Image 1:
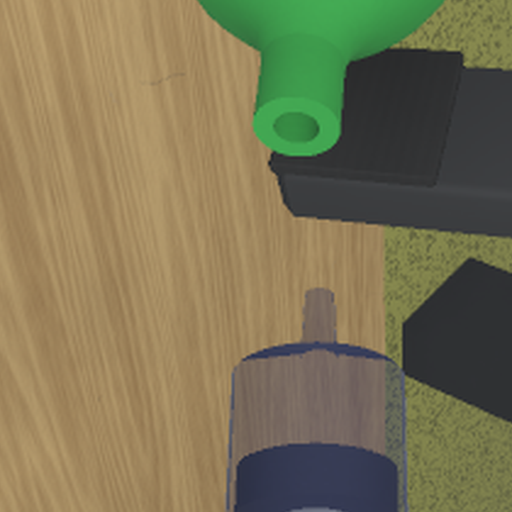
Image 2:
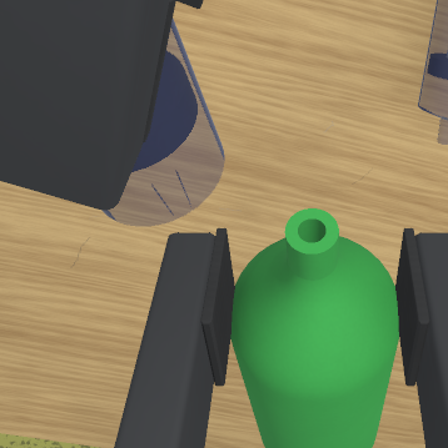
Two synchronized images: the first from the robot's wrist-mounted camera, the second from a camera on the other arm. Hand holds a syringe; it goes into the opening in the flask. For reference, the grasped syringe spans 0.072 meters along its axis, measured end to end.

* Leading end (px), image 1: x=319, y=294
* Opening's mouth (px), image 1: x=296, y=127
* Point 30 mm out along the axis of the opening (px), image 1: x=273, y=346
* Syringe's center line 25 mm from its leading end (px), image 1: x=317, y=475
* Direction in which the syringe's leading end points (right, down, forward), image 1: [0.01, -0.90, 0.44]
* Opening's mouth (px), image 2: x=311, y=230
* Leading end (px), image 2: x=180, y=208
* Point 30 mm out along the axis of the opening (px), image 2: x=308, y=123
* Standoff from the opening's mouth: 8 mm
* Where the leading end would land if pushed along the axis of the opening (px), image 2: x=188, y=231
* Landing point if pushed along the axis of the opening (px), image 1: x=323, y=245
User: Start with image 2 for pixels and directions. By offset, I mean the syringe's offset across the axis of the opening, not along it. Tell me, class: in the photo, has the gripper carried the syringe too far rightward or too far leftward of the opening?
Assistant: It has carried it too far leftward.
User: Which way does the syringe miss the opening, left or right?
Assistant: left
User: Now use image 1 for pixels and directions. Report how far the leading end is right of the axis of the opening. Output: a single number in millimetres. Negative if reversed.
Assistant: 5
